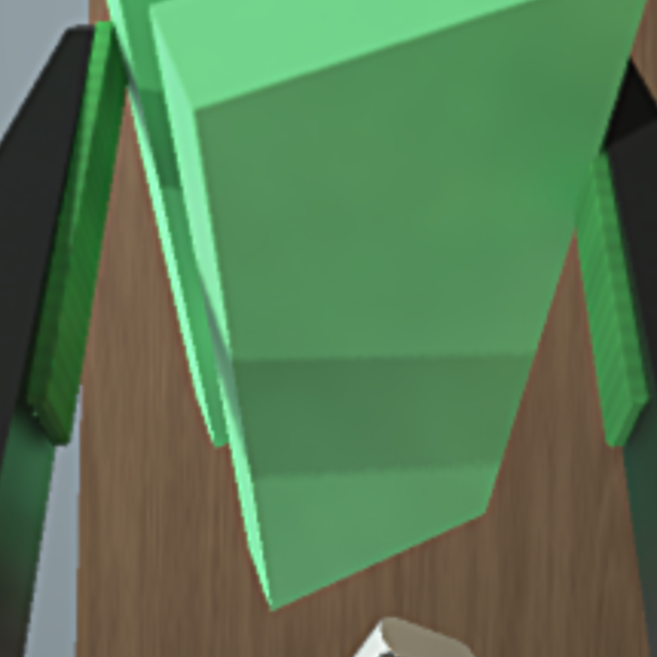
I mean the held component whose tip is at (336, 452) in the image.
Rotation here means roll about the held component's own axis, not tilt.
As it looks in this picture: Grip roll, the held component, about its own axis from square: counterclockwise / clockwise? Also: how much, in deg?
23° counterclockwise
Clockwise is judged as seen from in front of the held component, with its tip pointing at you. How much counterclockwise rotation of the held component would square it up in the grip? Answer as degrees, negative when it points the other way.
23
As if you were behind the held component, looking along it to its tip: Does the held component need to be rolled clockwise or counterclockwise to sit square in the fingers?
Clockwise
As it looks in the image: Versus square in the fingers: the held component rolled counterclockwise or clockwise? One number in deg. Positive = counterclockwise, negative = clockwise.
23
